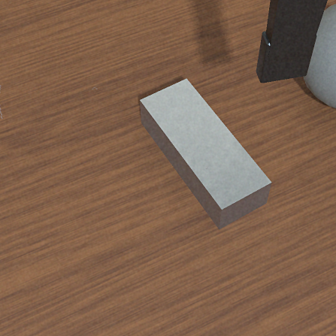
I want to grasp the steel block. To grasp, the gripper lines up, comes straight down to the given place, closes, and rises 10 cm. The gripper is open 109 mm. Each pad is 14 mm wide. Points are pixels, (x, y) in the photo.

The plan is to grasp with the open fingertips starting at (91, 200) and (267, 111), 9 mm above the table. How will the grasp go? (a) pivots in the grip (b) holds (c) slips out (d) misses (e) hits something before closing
b
